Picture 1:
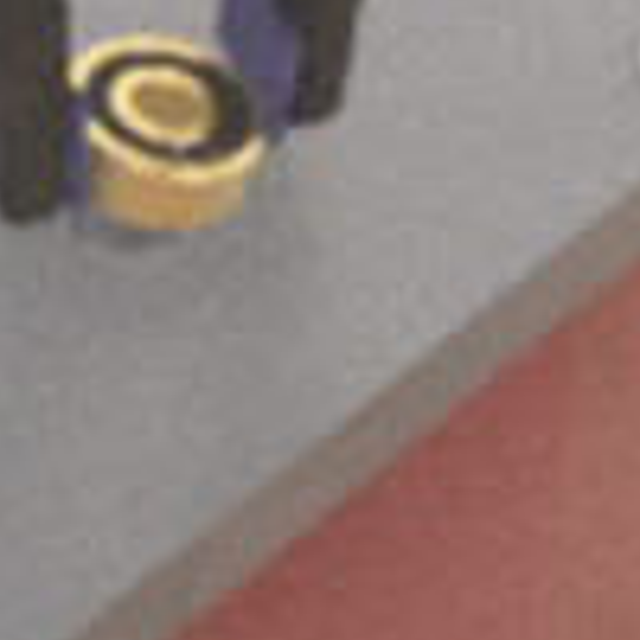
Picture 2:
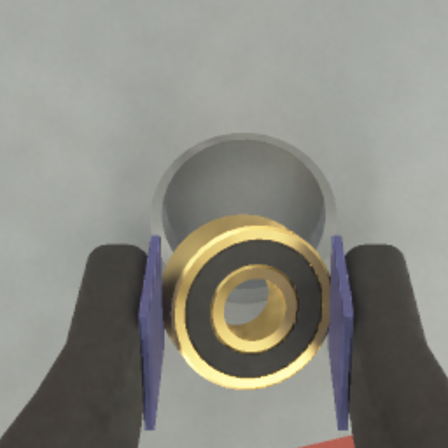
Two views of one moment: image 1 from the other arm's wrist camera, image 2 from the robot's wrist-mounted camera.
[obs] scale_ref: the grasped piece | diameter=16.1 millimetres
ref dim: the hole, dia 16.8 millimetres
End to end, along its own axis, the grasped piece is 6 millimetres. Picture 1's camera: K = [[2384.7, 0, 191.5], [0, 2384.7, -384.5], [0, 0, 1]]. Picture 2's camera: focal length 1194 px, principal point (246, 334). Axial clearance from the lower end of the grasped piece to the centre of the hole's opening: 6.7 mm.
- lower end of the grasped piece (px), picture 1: (149, 156)
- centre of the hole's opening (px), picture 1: (129, 148)
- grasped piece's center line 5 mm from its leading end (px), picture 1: (163, 109)
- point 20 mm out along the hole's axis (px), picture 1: (139, 14)
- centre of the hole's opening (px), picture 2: (243, 221)
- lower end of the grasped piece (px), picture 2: (238, 294)
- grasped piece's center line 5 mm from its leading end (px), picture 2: (253, 308)
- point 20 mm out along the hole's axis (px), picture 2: (243, 318)
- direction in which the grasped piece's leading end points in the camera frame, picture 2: [-0.28, -0.29, 0.91]
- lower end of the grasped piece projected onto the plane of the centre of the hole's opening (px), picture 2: (239, 264)
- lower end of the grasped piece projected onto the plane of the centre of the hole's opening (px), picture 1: (146, 198)

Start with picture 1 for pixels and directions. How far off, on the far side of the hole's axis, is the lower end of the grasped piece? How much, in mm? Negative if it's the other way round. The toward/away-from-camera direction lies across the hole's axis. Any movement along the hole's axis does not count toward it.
-4.5

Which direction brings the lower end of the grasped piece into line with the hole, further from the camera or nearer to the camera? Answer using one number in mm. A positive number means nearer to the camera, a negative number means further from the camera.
-4.5

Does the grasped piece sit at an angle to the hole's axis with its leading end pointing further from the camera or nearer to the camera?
nearer

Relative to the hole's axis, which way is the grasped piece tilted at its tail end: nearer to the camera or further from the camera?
further

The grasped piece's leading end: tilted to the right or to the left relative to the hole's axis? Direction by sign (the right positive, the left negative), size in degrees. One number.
-9

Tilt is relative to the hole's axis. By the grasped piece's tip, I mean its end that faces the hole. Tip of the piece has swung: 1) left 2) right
1

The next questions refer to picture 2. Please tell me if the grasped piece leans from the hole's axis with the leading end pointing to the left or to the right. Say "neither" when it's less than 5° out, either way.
left

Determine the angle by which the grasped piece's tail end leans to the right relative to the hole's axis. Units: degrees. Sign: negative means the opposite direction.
16
